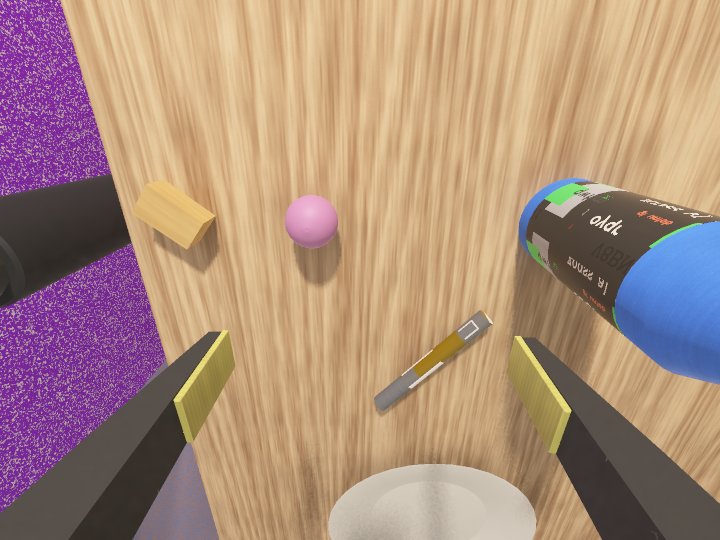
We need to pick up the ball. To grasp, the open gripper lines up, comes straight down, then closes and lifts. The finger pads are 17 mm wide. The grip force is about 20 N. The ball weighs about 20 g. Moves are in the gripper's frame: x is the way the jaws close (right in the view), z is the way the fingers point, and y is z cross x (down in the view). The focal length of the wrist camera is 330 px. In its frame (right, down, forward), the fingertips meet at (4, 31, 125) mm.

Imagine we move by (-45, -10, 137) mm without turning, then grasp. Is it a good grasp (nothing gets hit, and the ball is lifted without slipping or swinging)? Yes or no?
Yes

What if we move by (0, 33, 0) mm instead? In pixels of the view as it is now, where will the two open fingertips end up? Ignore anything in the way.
(245, 411) and (495, 417)

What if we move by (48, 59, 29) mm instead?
(360, 405) and (560, 410)

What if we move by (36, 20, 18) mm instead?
(332, 360) and (566, 365)

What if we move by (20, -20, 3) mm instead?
(281, 300) and (575, 304)
